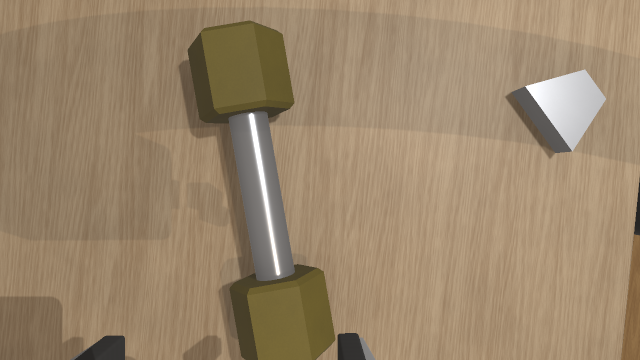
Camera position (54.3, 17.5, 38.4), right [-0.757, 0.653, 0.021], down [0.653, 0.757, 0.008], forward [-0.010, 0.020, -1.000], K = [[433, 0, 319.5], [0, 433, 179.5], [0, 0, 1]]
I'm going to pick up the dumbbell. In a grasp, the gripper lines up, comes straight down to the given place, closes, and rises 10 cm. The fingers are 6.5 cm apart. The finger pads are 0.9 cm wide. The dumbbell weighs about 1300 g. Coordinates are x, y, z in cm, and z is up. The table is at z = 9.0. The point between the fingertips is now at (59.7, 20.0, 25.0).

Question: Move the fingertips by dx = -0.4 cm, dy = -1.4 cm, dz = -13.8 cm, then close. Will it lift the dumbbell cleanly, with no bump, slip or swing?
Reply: No

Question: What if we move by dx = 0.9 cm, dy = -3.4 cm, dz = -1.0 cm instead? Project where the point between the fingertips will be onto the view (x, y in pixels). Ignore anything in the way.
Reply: (148, 281)

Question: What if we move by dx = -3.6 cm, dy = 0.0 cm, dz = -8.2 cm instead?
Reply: (317, 238)

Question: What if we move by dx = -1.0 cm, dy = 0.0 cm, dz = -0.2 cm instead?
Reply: (257, 329)

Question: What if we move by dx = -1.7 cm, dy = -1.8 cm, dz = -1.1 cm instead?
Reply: (242, 266)
